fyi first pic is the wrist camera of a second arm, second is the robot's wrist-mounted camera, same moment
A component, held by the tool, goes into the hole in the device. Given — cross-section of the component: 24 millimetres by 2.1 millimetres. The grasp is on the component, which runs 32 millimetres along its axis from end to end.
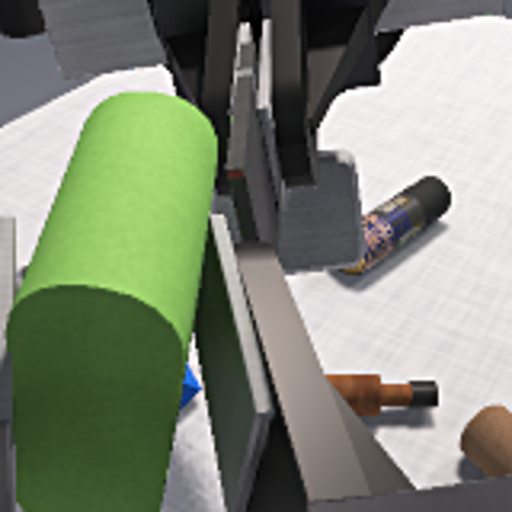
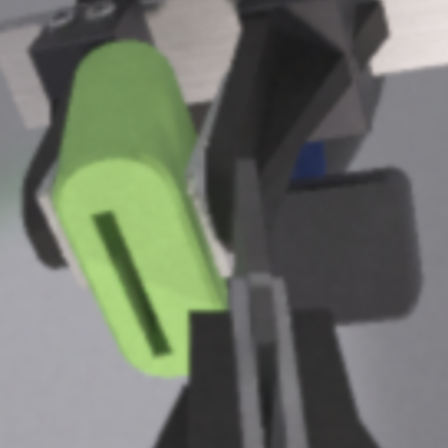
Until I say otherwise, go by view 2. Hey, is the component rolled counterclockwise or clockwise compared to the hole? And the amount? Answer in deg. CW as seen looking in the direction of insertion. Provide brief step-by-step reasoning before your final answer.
Across its leading end, its midline runs from (233, 240) to (250, 240)
Matched to the hole, that would run from (234, 242) to (250, 238)
So it's rolled about 17° clockwise
Answer: 17° clockwise

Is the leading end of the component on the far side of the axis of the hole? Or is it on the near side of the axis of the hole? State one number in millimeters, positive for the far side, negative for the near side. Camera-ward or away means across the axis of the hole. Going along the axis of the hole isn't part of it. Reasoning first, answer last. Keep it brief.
View 2: leading end at (242, 240), hole at (133, 288)
View 1: leading end at (252, 250), hole at (127, 213)
Let g be the gap along the axis, d the offset away from view 2's camera, and s the offset to the right in view 2
s ≈ 13.9 mm
In view 2 it looks -6.5 mm out along the axis: 0.62 g + 0.78 d - 0.07 s = -6.5
In view 1 it looks 15.7 mm across the axis (right is positive): -0.42 d + 0.91 s = 15.7
Solving: g = 0.2 mm, d = -7.3 mm
Answer: -7.3

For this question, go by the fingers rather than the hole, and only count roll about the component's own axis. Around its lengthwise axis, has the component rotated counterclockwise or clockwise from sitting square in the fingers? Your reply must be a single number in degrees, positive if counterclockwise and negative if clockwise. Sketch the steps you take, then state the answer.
Across its leading end, its midline runs from (233, 240) to (250, 240)
Square in the fingers, that would run from (233, 240) to (250, 240)
So it's rolled about 0°
Answer: 0

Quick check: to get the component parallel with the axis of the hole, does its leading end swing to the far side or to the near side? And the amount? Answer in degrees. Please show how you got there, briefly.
If it were straight, the component would be seen about 36° from end-on
It's seen about 36° from end-on
Its tail end leans 36 - 36 = 0°
Answer: 0°

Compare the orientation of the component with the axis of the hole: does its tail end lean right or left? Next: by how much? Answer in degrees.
0°

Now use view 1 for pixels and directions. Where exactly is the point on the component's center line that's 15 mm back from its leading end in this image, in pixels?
(257, 178)

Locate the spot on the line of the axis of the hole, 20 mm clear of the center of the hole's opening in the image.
(151, 125)

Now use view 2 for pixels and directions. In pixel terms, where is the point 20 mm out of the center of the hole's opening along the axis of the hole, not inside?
(128, 398)

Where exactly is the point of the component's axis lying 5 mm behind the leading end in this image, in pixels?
(244, 265)

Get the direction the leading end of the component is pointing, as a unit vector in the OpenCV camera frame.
[-0.02, -0.49, 0.87]

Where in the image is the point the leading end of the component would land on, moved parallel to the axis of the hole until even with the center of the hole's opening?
(242, 239)

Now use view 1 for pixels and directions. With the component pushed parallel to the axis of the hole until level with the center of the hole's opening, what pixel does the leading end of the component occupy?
(251, 252)
